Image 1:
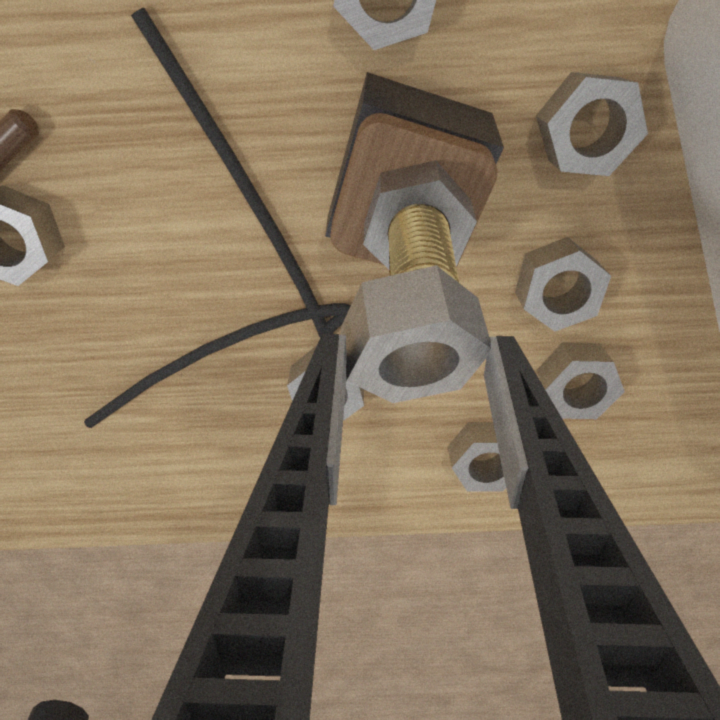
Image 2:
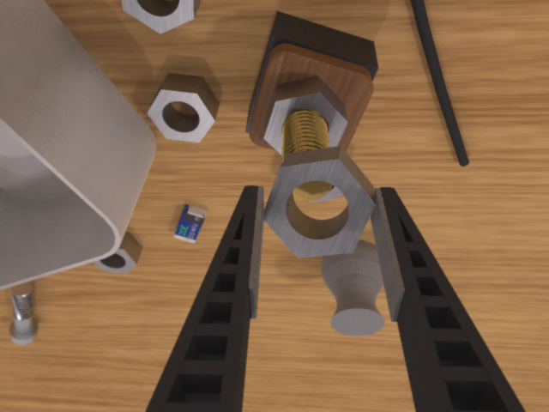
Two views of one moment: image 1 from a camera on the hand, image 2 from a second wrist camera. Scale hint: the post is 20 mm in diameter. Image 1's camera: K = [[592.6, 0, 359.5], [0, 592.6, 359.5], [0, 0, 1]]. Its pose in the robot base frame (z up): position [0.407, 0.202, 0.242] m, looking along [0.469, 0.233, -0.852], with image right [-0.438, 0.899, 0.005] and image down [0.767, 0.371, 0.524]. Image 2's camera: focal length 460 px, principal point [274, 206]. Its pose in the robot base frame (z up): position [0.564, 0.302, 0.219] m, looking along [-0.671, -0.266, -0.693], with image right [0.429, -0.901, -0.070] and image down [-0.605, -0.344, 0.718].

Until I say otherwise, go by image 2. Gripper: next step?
Tilt the grasped workpiece's tail end 6 degrees right and 18 degrees to the far side, pivoting on its leading end. Move the grasped workpiece 5 mm left. Then slide it straight on.
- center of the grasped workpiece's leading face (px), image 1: [408, 312]
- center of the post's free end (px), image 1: [425, 296]
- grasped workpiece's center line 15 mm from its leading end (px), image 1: [417, 359]
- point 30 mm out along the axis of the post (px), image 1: [431, 366]
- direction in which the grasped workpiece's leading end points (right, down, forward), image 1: [-0.11, -0.83, 0.55]
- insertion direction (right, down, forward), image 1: [0.03, -0.63, 0.78]
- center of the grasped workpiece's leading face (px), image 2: [321, 193]
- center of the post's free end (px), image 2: [307, 181]
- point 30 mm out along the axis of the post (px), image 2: [309, 236]
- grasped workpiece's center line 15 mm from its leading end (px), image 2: [317, 208]
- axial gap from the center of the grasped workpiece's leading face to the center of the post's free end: 7 mm
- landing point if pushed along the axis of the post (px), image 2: [320, 181]
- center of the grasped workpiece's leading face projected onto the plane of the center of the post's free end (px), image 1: [407, 297]
